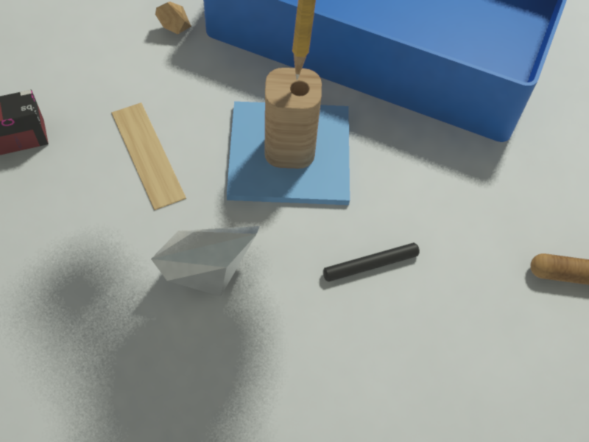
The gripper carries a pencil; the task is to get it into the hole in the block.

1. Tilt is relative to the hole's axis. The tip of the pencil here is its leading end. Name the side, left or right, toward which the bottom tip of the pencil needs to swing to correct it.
right
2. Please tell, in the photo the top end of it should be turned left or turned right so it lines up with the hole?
left
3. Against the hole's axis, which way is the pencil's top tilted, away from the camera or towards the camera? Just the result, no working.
Away
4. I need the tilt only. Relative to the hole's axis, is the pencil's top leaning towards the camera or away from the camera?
Away
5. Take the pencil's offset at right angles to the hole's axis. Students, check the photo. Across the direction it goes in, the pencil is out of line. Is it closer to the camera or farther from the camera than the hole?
Farther
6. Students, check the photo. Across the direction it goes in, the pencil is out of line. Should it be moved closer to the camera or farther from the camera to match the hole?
Closer
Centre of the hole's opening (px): [299, 88]
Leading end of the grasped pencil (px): [296, 79]
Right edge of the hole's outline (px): [309, 88]
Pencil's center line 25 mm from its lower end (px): [300, 48]
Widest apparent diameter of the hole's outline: 19 px
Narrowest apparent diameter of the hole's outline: 15 px
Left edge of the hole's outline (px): [290, 87]
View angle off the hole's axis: 40.2°
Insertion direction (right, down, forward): [-0.04, 0.50, 0.86]
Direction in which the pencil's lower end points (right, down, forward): [-0.09, 0.57, 0.82]
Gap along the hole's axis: 6.6 mm
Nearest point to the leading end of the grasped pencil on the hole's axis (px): [300, 81]
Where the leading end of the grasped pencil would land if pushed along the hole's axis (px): [296, 86]
